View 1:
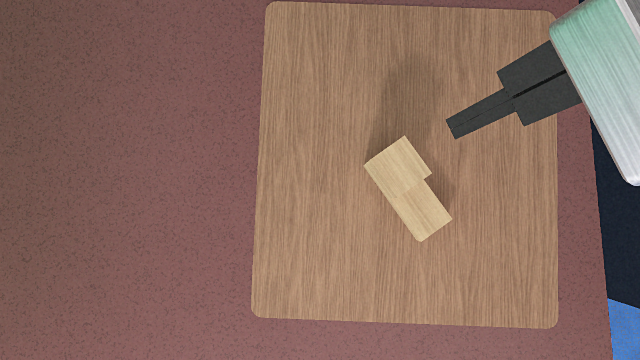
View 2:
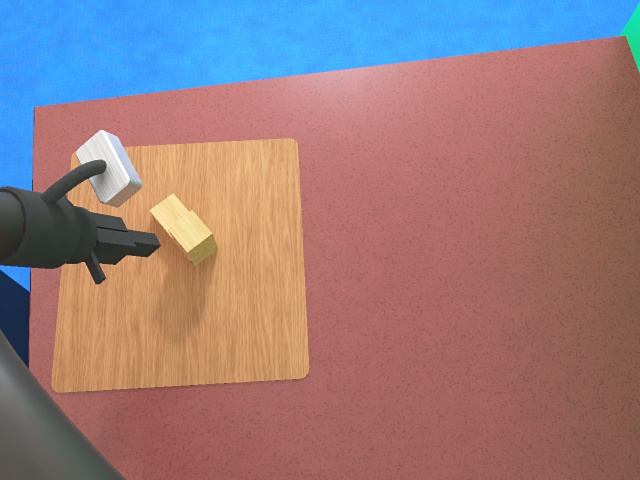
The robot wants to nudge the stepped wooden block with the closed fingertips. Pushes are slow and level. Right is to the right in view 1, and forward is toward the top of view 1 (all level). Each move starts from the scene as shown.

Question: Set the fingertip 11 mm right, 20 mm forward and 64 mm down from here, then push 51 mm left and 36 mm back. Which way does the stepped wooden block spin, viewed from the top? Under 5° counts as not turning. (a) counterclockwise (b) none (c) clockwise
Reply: a

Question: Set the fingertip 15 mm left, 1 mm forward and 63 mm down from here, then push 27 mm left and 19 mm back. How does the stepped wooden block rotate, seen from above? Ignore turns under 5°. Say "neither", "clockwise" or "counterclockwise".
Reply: counterclockwise

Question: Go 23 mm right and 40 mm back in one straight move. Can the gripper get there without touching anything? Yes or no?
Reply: Yes
